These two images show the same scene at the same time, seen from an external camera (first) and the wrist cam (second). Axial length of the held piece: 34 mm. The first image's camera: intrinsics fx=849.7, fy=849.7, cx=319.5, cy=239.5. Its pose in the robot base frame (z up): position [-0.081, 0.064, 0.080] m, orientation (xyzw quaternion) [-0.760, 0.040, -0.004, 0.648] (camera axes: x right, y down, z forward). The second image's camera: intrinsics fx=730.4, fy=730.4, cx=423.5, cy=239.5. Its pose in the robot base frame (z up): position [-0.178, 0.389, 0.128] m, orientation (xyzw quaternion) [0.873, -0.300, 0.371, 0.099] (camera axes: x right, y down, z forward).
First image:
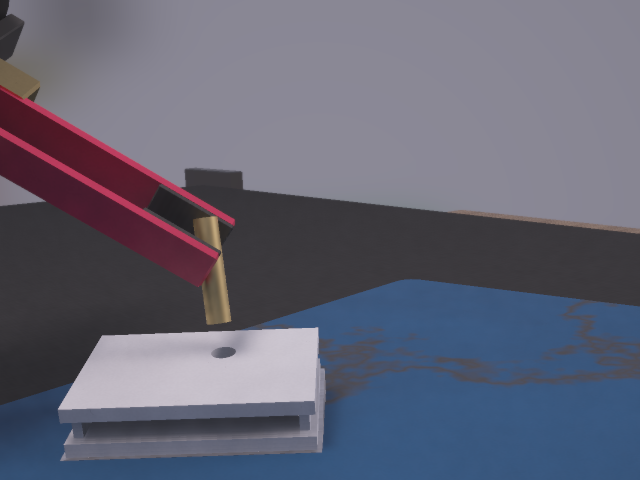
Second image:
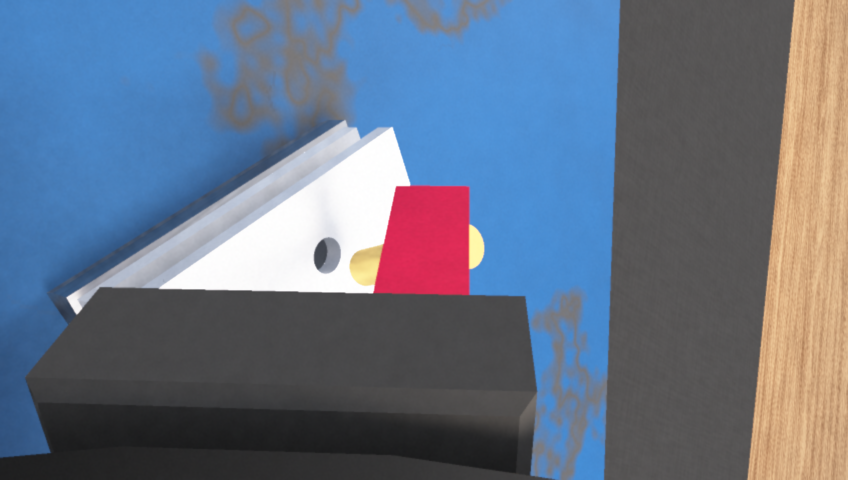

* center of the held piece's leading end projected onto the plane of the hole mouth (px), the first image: (222, 354)
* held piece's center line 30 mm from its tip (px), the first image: (206, 229)
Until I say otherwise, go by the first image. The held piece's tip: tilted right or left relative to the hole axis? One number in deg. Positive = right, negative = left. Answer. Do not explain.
+2
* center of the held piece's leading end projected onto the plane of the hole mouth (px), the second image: (328, 261)
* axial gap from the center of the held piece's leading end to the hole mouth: 11 mm
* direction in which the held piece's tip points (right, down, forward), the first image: [0.13, 0.99, -0.01]
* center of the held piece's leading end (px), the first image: (219, 322)
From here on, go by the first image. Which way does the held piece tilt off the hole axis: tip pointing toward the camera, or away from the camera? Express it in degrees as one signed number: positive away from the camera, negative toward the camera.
-20
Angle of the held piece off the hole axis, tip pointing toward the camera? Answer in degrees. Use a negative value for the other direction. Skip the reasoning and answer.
+20
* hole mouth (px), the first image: (223, 352)
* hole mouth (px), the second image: (327, 255)
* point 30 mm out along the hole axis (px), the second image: (434, 273)
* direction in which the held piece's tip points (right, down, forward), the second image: [-0.57, 0.14, 0.81]
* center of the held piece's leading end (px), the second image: (365, 267)
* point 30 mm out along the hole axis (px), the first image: (215, 266)
